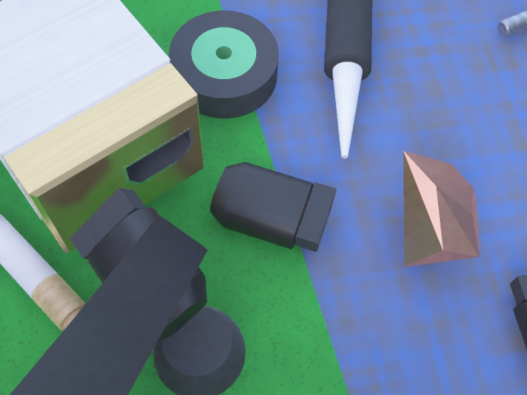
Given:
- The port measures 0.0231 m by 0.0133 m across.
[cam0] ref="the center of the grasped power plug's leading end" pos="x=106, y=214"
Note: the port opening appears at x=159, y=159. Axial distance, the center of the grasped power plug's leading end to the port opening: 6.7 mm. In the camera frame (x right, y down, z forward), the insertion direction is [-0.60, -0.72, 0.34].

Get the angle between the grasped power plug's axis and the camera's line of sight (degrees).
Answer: 65°

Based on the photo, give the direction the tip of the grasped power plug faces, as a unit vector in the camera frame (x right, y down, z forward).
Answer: [-0.60, -0.73, 0.31]

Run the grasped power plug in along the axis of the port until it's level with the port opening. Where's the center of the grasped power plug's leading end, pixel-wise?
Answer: x=94, y=198

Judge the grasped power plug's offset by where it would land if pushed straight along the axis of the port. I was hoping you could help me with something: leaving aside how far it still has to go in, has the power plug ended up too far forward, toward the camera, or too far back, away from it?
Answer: forward

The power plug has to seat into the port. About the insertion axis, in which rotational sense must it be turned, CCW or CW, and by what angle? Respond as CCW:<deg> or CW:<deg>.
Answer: CW:31

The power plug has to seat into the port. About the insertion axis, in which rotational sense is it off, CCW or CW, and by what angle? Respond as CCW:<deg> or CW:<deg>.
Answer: CCW:31

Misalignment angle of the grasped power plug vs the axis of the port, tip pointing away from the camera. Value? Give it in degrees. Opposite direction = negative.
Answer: -2

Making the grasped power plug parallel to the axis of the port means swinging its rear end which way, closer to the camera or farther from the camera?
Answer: Closer
